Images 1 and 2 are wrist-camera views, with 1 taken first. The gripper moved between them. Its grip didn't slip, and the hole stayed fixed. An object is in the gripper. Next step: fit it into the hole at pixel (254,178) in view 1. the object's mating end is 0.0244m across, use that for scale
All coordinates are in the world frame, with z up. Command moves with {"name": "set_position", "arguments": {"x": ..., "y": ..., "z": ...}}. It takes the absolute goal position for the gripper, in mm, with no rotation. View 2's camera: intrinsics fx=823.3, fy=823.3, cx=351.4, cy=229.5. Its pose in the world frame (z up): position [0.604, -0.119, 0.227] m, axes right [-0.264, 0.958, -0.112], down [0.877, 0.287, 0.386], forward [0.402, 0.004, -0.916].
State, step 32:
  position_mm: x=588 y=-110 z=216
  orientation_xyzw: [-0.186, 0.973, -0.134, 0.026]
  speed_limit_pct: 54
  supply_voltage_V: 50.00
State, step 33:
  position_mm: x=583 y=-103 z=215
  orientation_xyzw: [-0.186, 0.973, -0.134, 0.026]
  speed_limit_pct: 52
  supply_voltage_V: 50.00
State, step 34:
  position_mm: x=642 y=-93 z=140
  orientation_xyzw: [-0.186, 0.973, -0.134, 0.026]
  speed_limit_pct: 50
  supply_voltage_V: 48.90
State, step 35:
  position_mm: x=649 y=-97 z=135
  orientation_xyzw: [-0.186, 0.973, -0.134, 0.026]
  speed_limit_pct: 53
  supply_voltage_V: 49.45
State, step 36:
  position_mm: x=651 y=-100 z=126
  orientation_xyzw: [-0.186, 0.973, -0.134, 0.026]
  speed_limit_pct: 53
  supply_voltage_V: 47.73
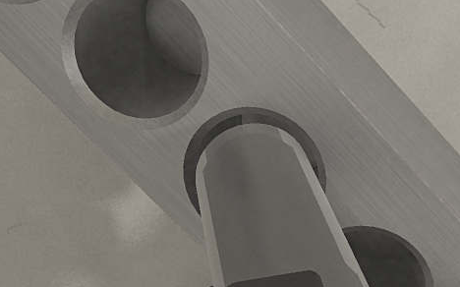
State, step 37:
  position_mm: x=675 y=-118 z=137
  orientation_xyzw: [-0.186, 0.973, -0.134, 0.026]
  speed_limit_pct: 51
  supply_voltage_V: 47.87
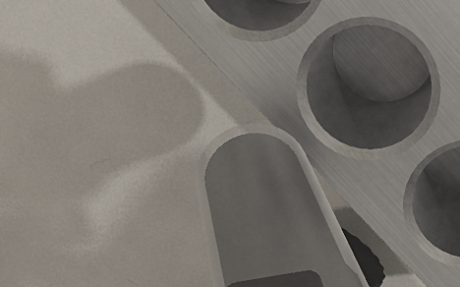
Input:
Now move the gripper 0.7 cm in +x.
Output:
{"name": "set_position", "arguments": {"x": 682, "y": -118, "z": 137}}
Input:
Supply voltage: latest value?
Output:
47.87 V
